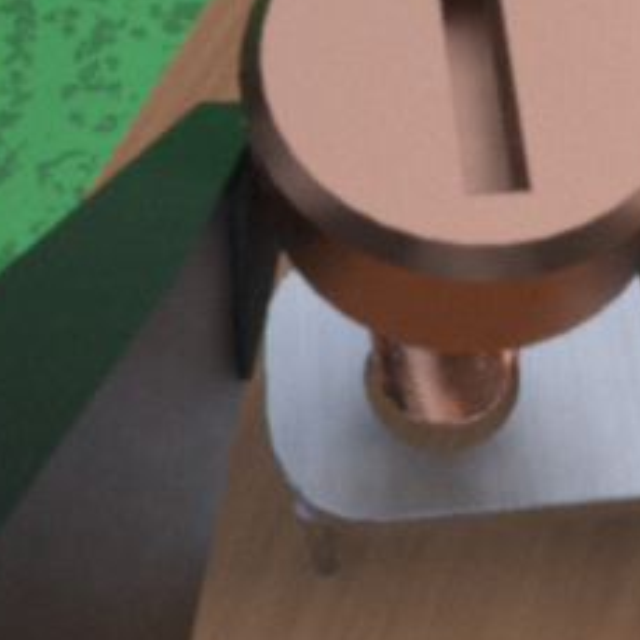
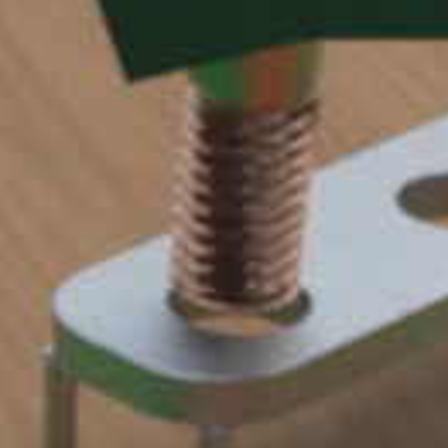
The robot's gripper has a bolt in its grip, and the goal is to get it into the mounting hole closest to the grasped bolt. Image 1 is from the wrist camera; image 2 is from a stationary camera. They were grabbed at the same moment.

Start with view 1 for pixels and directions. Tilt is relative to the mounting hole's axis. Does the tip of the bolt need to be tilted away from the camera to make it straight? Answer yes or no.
no
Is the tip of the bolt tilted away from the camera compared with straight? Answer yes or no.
yes
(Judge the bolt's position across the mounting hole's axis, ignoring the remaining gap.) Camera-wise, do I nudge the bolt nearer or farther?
nearer
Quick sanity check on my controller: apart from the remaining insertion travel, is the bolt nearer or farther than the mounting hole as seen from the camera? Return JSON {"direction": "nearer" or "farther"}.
{"direction": "farther"}
